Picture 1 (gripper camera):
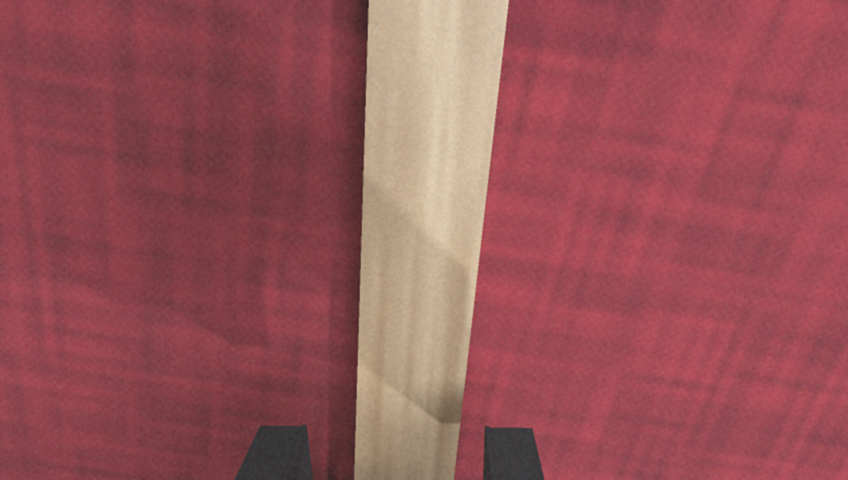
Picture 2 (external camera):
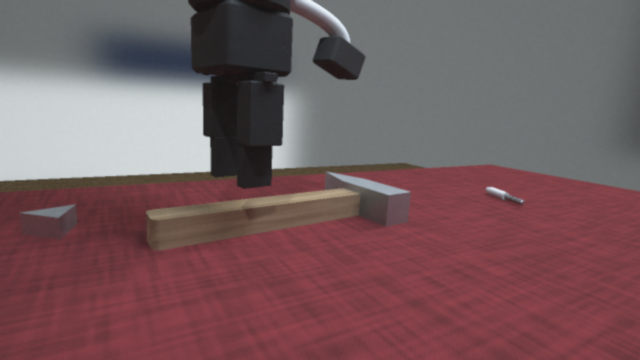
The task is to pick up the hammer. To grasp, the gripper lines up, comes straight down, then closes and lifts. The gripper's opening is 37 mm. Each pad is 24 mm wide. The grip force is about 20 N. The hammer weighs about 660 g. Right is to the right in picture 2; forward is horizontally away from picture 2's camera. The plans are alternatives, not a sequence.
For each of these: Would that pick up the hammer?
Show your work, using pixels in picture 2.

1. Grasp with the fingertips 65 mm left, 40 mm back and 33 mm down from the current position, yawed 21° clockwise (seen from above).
Open fingertips: (137, 223) and (130, 241)
Their height above the table: 9 mm
Way in: clear.
The fingers overlap it by 13 mm from their tips.
They meet a corner or a slope.
That's too steep for friction to hold.
Answer: No

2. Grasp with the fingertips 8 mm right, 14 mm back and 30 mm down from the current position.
Open fingertips: (234, 216) and (258, 229)
Their height above the table: 11 mm
Way in: a finger hits the hammer at (247, 202).
Answer: No
